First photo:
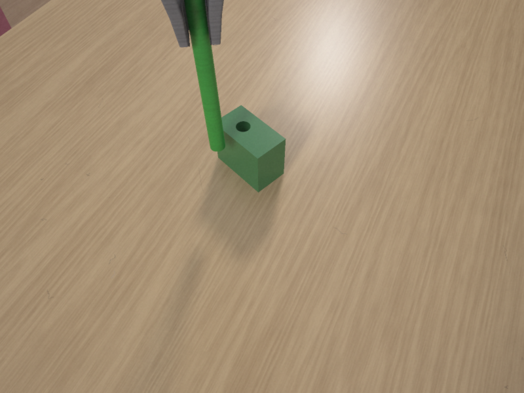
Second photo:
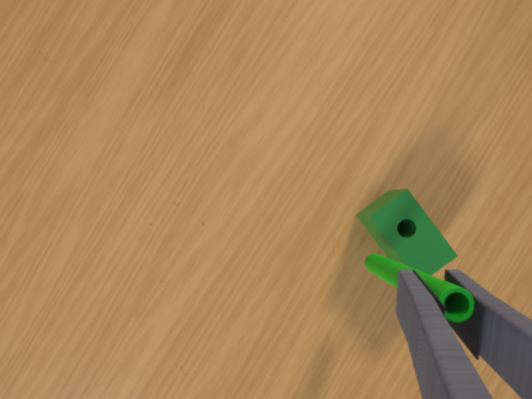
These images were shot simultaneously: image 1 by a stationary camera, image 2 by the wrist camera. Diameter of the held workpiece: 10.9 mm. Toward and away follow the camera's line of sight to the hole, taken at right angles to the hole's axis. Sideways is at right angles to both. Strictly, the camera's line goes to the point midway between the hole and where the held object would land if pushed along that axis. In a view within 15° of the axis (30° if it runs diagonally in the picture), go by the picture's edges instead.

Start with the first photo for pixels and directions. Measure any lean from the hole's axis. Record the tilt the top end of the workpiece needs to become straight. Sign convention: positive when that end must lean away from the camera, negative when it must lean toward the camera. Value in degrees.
-2.0°

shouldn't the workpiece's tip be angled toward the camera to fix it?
no

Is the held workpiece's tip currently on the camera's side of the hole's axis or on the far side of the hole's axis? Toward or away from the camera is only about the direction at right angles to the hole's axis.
Camera's side

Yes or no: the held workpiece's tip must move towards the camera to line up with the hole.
No

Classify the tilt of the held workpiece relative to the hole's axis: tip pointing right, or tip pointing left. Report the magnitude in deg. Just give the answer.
1.3° right
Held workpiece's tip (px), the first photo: (217, 146)
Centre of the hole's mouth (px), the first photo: (243, 126)
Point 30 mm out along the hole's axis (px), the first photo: (241, 95)
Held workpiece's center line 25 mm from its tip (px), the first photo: (213, 119)
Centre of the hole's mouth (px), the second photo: (406, 228)
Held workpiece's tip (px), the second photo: (374, 262)
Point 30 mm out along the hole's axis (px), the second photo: (425, 232)
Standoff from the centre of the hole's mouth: 2 mm
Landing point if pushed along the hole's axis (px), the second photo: (373, 262)
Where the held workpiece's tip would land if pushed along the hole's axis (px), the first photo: (218, 148)
